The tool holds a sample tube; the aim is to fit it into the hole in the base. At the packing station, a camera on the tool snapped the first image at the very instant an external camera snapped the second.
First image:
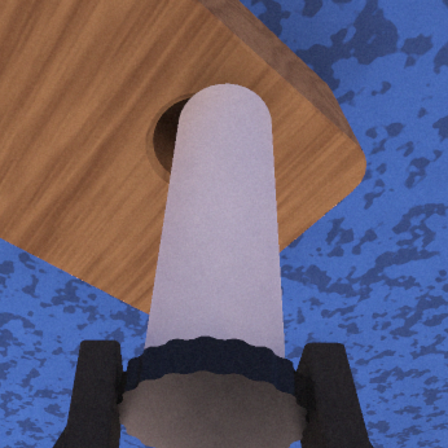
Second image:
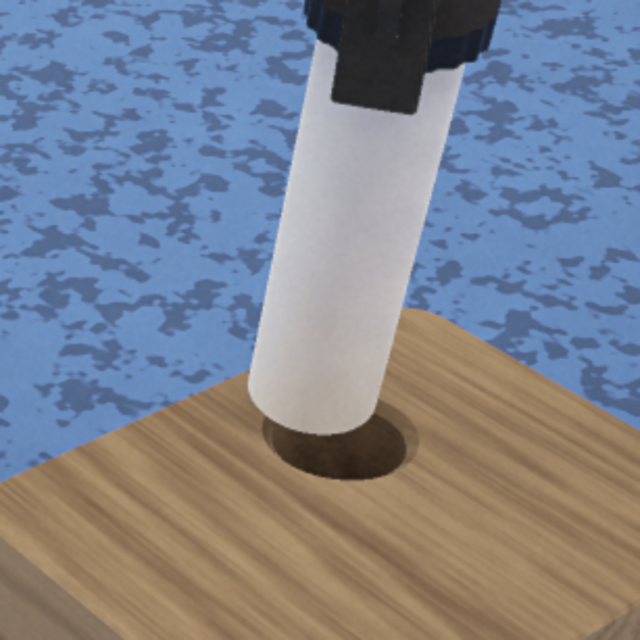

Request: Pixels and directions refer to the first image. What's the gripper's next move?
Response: Swing the sample tube's rear end 6° right and 4° toward the camera, pivoting on its leading end. Shift the sample tube 7.5 mm left and 5.5 mm away from the camera. Then push it straight in.
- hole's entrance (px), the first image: (197, 145)
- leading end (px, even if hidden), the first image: (224, 127)
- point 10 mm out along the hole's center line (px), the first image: (199, 164)
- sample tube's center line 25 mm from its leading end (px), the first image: (221, 187)
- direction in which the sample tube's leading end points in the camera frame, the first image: [0.09, -0.78, 0.61]
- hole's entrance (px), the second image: (340, 433)
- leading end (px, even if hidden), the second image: (311, 395)
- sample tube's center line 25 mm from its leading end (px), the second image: (335, 289)
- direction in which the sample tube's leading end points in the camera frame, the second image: [-0.05, 0.72, 0.69]
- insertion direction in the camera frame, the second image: [0.00, 0.79, 0.61]
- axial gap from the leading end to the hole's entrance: 3.0 mm
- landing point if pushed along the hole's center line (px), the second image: (309, 408)
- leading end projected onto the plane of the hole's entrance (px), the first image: (223, 121)

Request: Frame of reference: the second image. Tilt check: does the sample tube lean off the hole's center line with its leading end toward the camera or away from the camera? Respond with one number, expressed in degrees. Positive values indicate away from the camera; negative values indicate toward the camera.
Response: +6

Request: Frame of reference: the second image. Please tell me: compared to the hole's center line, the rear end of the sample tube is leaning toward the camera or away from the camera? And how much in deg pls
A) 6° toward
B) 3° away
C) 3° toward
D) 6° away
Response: A

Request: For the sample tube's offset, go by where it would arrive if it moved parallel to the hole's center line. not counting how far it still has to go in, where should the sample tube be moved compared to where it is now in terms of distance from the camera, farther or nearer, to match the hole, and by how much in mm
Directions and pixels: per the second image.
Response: nearer, 6.9 mm

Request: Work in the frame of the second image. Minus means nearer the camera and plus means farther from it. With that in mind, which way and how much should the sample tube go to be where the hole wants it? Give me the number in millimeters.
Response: -6.9 mm
